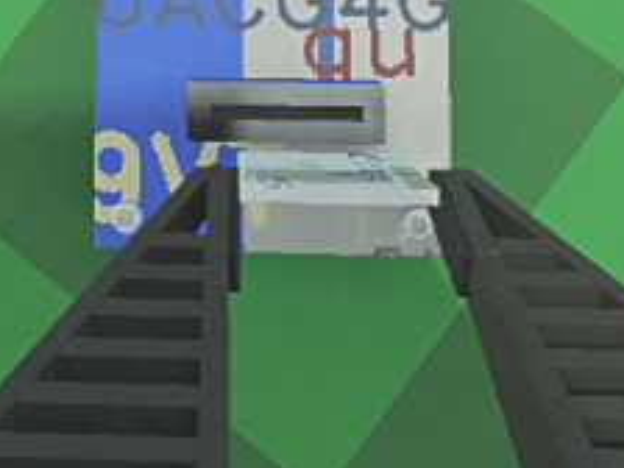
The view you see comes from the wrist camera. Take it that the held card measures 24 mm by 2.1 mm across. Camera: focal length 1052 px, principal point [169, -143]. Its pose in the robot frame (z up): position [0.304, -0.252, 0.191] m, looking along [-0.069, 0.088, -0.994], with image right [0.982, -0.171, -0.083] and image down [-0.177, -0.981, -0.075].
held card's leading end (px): [317, 159]
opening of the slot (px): [285, 112]
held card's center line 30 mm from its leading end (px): [337, 193]
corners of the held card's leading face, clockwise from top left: [237, 151], [396, 153], [397, 167], [237, 165]
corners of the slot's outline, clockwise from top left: [208, 104], [362, 106], [363, 122], [208, 119]
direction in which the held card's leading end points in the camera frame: [0.05, 0.15, 0.99]
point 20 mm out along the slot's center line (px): [289, 136]
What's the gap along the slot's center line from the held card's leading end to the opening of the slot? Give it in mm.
Unclear from nearly end-on: roughly 4 to 22 mm. A side view would help.
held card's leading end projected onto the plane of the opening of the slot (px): [314, 150]
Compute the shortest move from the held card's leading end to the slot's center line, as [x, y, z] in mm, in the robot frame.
[-3.5, 6.5, 0.0]
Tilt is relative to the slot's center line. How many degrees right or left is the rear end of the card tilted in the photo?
2° right.
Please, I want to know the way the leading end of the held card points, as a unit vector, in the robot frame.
[-0.04, -0.06, -1.00]
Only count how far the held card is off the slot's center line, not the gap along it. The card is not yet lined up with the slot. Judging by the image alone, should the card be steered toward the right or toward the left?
Toward the left
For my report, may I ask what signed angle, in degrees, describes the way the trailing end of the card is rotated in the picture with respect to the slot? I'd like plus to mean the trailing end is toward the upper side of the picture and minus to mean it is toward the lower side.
+4°
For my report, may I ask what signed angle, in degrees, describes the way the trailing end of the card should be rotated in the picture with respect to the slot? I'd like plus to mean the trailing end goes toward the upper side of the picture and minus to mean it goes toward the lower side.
-4°
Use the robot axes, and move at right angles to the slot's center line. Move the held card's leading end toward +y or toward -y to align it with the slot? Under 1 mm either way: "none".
+y
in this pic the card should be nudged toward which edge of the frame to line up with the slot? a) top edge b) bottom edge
a
